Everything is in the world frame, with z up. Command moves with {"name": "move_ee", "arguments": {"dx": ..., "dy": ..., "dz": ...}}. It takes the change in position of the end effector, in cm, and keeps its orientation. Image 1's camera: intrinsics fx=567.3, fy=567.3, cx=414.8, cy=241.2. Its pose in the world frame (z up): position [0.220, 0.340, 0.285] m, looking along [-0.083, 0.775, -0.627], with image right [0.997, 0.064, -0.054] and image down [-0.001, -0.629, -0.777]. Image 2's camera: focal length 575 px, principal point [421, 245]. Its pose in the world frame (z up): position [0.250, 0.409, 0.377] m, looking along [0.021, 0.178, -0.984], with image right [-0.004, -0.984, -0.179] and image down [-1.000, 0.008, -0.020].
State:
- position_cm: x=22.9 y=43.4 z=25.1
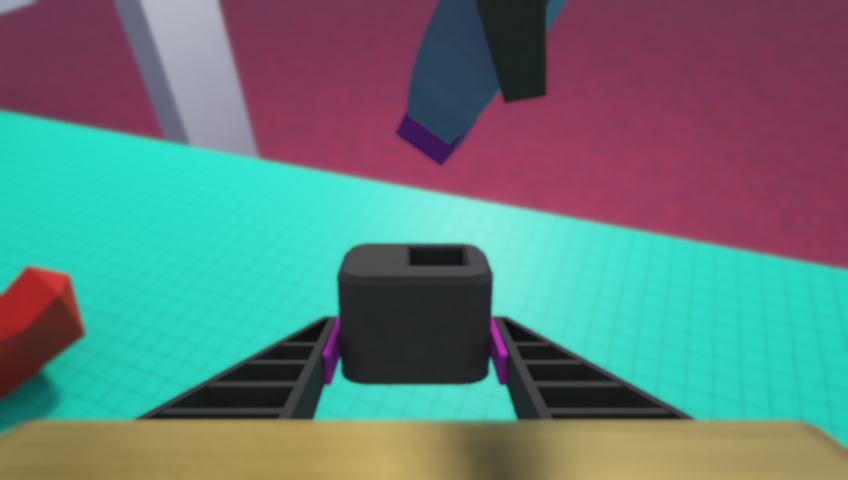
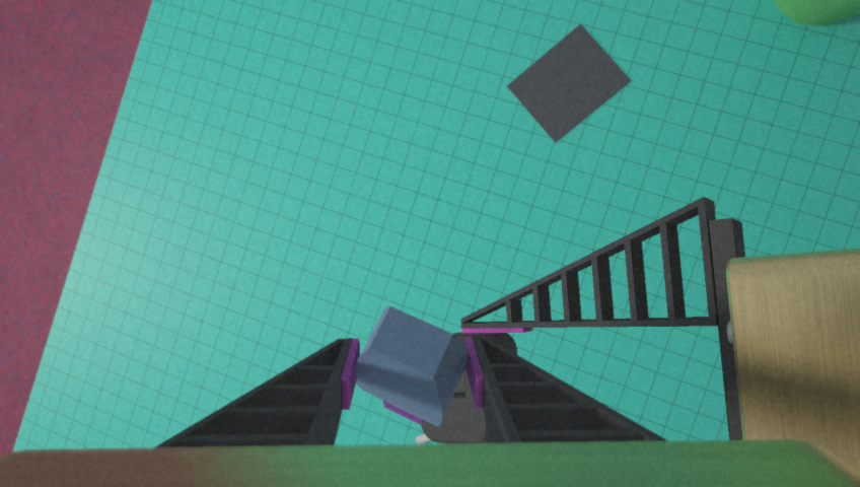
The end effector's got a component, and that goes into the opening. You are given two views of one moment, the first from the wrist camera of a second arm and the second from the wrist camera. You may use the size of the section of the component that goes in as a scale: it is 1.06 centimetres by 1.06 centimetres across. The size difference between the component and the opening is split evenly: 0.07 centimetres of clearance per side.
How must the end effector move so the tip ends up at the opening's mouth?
{"name": "move_ee", "arguments": {"dx": 0.1, "dy": -0.5, "dz": -2.6}}
